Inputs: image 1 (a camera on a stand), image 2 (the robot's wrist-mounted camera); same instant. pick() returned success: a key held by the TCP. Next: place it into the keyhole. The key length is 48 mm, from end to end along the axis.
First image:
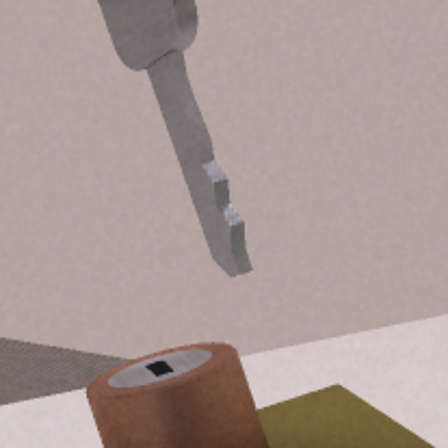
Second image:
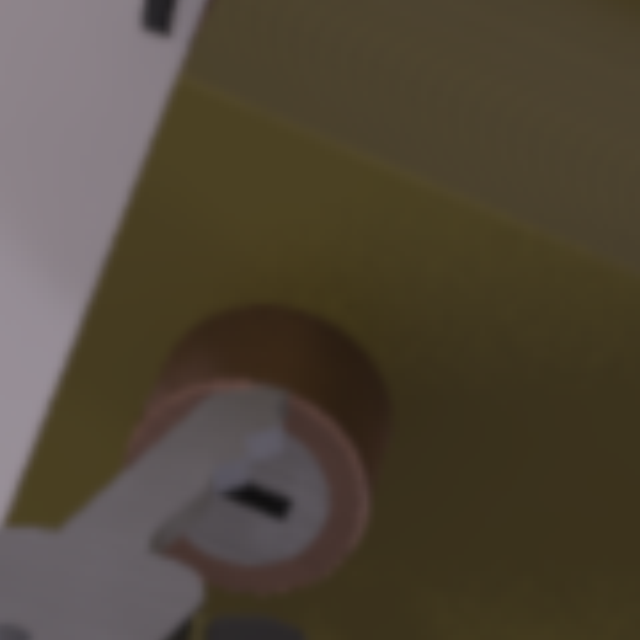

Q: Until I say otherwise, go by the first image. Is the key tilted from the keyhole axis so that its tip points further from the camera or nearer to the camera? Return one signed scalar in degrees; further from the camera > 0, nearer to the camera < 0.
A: -14
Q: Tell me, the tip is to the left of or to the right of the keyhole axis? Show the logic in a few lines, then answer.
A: Tip at [241, 274], keyhole at [159, 368]
Gap along the axis ≈ 7.9 mm
Pushed straight in, it lands at [261, 333]
Its miss has a component of 108.0 px to the right
Scale that way ≈ 8.01 px/mm
Offset = 108.0 / 8.01 = 13.5 mm
Answer: right
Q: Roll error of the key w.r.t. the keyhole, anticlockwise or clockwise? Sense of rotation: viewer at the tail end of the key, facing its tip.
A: anticlockwise
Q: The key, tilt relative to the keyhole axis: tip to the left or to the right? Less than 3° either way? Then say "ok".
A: ok
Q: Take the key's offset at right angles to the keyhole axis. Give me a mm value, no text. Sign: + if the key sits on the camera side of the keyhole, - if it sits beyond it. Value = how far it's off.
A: -3.0
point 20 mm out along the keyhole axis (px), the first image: [109, 216]
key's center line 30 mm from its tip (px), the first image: [163, 53]
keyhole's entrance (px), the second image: [243, 492]
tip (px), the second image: [274, 401]
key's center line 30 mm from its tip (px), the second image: [97, 568]
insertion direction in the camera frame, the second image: [0.15, -0.53, 0.84]
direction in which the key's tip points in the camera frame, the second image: [0.35, -0.40, 0.85]
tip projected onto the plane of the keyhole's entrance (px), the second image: [293, 350]
